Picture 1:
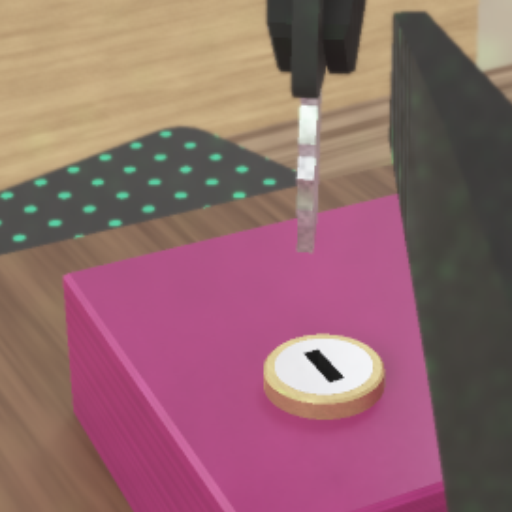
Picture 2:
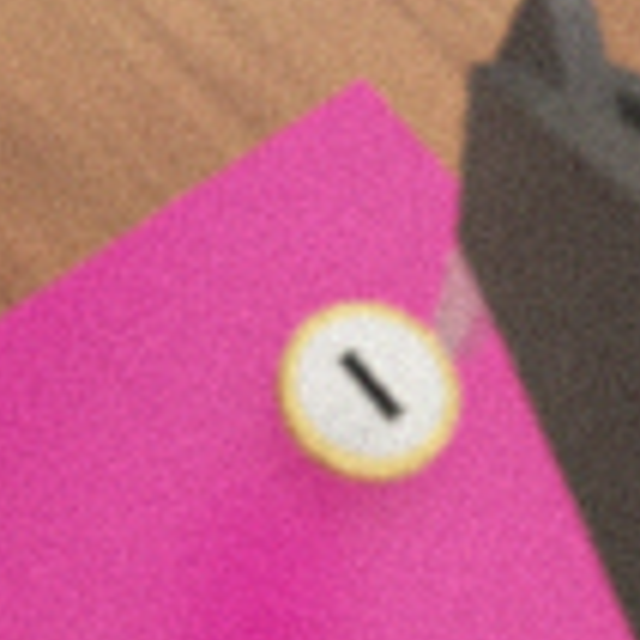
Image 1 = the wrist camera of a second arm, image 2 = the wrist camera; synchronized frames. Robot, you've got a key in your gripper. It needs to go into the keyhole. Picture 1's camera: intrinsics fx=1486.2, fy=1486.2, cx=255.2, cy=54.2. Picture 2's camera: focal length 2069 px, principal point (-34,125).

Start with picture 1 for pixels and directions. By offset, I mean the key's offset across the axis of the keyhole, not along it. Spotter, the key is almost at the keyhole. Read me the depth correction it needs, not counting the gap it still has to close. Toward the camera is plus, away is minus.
+2.0 mm

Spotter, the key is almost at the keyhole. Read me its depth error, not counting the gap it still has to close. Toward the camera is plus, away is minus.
-2.0 mm

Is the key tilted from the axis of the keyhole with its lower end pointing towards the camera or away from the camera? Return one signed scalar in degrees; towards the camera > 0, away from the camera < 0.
0

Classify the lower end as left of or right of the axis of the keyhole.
Left

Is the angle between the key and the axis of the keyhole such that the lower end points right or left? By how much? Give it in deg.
Left, 2°

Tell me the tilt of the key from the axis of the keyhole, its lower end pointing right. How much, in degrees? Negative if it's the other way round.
-2

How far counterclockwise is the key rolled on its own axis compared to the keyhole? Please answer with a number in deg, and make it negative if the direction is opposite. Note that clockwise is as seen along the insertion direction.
-33

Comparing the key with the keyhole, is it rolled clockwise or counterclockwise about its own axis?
Clockwise
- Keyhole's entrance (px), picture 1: (323,365)
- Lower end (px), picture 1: (305,248)
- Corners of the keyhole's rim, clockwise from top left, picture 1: (302,353), (318,349), (345,378), (329,383)
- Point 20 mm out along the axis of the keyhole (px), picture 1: (323,242)
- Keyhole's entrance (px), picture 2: (370,385)
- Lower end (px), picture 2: (446,330)
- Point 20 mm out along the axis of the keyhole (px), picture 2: (420,304)
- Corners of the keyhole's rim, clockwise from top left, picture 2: (333,359), (352,345), (408,412), (389,426)
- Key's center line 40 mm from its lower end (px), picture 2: (568,117)
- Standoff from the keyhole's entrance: 17.9 mm
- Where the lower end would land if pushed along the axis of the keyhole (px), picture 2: (399,402)
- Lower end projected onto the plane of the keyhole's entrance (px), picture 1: (306,357)

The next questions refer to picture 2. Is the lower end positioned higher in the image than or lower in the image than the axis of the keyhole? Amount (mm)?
Lower, 1.6 mm

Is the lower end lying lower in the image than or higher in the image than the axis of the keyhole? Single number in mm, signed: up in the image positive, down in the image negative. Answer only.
-1.6

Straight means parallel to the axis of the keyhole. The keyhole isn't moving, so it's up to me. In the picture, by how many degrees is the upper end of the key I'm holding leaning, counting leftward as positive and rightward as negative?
2°
